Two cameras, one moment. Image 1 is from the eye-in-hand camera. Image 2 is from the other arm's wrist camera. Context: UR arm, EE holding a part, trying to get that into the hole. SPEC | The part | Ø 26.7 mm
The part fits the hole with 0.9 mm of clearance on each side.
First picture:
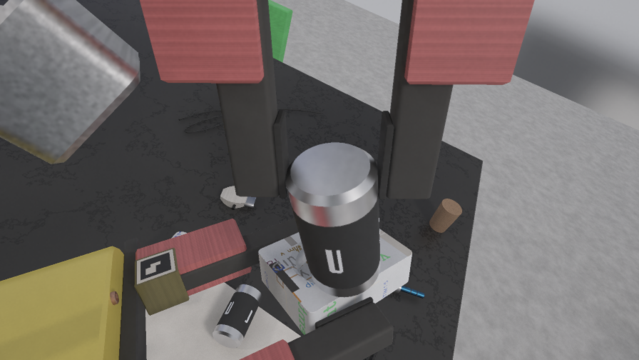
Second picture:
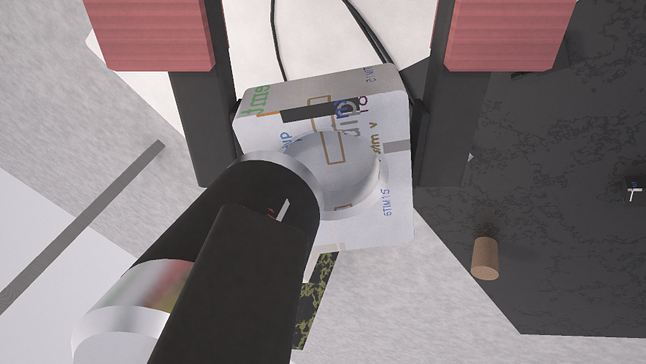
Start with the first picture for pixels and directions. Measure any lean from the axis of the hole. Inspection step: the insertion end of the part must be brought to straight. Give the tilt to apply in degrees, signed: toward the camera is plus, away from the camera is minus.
14.6°
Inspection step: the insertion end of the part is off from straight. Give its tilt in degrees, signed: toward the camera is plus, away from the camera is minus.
-14.6°
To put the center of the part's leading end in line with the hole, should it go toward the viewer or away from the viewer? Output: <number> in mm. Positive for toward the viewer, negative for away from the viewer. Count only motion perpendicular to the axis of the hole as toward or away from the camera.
-12.5
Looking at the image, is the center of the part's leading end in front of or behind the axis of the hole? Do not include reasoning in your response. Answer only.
in front
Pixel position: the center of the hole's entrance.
[328, 257]
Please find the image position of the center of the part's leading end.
[345, 267]
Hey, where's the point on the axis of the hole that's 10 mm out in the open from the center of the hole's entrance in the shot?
[328, 238]
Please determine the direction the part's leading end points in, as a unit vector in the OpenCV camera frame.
[0.12, 0.74, 0.66]
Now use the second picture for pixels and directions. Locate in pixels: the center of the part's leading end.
[274, 195]
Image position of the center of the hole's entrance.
[329, 179]
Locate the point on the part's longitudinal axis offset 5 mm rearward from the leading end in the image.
[268, 205]
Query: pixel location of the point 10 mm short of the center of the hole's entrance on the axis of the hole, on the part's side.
[329, 205]
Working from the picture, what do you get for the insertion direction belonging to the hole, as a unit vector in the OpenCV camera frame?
[-0.01, -0.64, 0.77]
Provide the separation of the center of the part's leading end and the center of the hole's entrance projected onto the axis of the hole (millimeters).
6.2 mm
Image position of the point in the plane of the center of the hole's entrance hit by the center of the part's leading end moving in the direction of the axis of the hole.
[276, 179]
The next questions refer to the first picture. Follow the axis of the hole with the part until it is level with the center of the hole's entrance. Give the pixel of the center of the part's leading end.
[344, 279]
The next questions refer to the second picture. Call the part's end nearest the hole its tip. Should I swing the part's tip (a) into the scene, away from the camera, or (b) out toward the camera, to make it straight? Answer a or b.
b
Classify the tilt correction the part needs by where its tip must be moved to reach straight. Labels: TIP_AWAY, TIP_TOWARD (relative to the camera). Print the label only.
TIP_TOWARD
